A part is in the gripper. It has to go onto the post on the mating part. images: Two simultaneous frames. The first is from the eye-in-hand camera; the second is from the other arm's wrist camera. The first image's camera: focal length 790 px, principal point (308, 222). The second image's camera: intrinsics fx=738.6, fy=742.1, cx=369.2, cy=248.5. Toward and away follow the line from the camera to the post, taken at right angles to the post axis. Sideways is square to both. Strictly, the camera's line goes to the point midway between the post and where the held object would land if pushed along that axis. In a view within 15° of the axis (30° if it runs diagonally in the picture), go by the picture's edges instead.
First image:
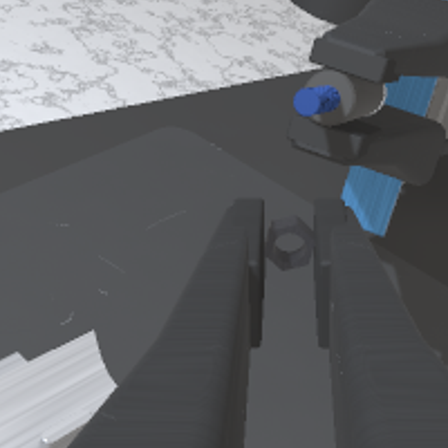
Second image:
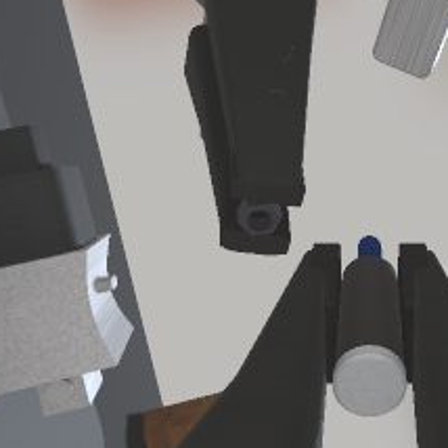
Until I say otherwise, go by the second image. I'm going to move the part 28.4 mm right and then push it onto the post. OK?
No. Tilt the part's back end 12° right and 18° farther from the camera, pivoting on its leading end. Then make that move, and guide it straight on.
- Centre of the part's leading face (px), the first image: (289, 237)
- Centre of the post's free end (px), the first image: (306, 102)
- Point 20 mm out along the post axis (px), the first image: (278, 107)
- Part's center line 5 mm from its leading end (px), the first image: (289, 248)
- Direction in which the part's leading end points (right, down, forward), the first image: [-0.02, -0.42, 0.91]
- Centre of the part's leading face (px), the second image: (259, 221)
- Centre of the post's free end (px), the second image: (369, 246)
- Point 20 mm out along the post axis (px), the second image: (369, 217)
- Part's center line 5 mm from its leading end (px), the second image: (259, 208)
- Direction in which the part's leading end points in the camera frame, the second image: [0.14, 0.68, -0.72]
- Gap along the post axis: 2.8 mm
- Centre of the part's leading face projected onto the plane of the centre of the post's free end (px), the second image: (258, 225)
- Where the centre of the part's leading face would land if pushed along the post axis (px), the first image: (293, 234)
